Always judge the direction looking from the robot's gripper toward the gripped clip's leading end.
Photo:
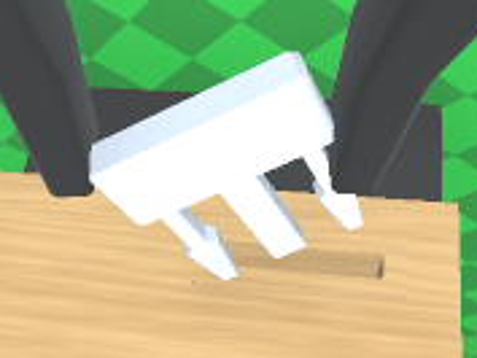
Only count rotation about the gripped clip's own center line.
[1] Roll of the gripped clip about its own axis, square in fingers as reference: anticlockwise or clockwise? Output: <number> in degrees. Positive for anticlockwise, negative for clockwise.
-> +12
